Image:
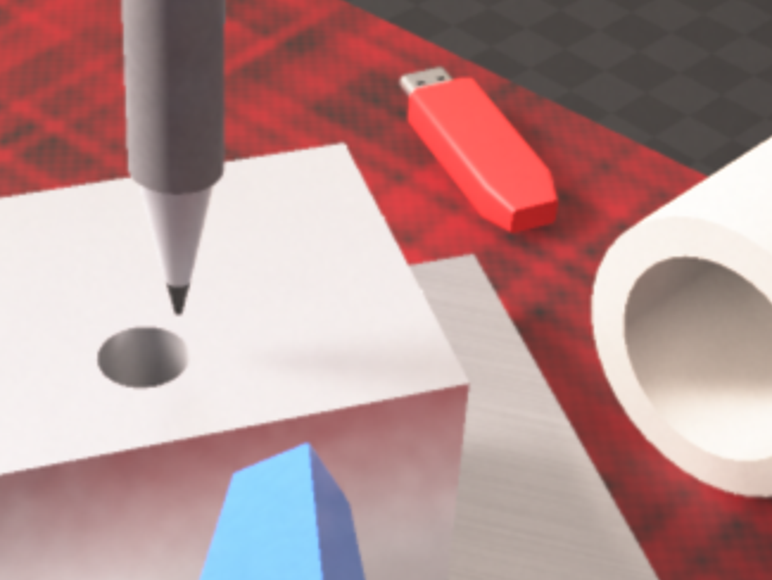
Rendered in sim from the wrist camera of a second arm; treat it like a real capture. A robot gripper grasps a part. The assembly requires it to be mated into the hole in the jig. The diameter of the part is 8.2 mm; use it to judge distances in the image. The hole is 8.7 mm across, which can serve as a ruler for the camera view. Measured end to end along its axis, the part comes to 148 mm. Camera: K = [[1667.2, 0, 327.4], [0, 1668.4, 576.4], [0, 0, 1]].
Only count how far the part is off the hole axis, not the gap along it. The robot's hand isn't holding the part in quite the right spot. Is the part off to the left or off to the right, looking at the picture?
It's off to the right.
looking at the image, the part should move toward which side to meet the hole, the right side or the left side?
the left side
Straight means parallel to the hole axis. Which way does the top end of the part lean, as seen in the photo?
Right
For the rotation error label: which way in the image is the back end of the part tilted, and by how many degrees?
Right, 2°
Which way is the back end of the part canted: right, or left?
It's canted right.
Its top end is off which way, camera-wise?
Away from the camera.
